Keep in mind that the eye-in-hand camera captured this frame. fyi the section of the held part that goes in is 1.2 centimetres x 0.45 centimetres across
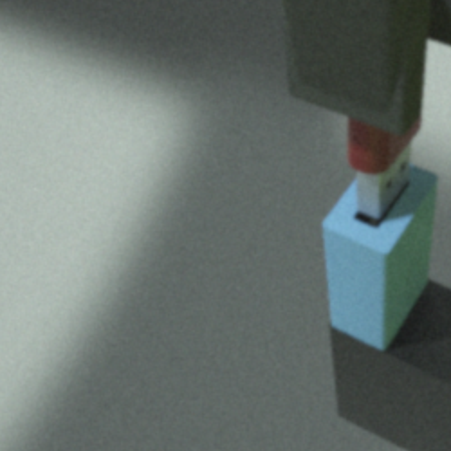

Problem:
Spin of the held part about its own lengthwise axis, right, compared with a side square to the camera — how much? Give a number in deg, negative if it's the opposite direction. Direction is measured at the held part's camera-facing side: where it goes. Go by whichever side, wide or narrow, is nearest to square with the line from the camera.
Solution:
-27
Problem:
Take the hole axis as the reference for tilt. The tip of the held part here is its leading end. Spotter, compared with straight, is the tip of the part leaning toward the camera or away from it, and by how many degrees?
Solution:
Toward the camera, 5°
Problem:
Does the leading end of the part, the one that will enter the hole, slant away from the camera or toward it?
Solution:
toward
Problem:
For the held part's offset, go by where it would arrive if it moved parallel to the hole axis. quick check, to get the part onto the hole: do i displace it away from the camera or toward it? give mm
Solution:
toward the camera, 0.7 mm
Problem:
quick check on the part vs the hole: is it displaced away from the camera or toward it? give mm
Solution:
away from the camera, 0.7 mm
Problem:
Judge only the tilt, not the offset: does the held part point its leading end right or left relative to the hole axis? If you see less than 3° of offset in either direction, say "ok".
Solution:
ok
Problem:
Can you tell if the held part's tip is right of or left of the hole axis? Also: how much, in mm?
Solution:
right, 0.3 mm
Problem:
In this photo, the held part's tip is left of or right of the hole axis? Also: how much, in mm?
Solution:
right, 0.3 mm
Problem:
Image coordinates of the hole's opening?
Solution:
[382, 199]
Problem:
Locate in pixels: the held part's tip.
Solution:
[383, 194]
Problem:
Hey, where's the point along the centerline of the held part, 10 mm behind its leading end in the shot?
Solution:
[385, 152]
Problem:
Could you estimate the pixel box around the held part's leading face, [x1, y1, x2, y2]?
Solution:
[355, 170, 409, 220]
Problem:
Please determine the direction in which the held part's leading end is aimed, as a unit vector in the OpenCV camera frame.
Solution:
[-0.02, 0.66, 0.75]
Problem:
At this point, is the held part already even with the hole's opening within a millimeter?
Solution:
yes
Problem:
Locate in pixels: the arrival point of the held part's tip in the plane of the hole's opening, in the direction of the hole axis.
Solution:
[383, 196]
